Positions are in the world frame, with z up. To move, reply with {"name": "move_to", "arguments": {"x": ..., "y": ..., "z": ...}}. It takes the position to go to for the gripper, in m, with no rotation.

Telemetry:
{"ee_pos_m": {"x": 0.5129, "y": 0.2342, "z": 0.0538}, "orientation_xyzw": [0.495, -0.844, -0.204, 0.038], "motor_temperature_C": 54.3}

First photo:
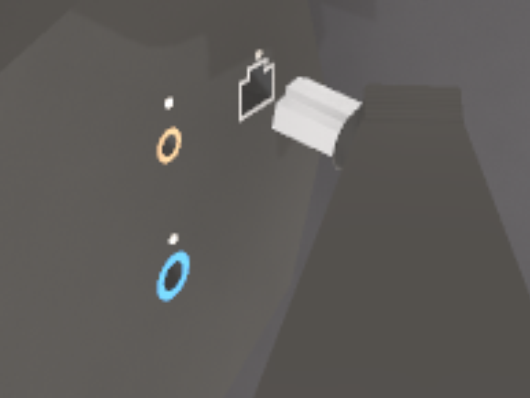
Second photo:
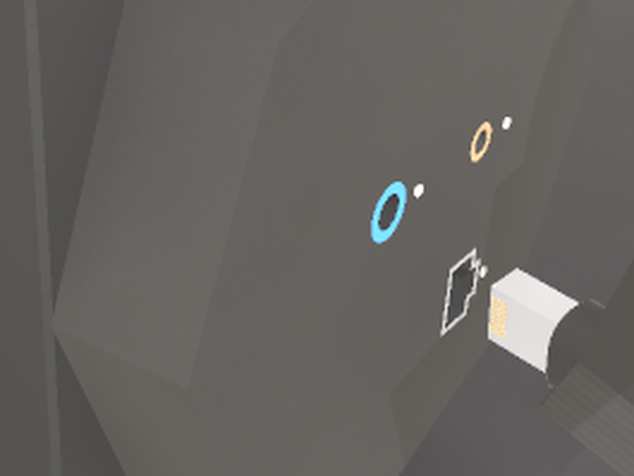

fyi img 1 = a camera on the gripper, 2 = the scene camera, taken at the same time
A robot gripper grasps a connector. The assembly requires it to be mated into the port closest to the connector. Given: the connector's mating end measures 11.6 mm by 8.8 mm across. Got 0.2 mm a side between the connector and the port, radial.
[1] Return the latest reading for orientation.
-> [0.495, -0.844, -0.204, 0.038]
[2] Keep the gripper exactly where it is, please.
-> {"name": "move_to", "arguments": {"x": 0.5129, "y": 0.2342, "z": 0.0538}}
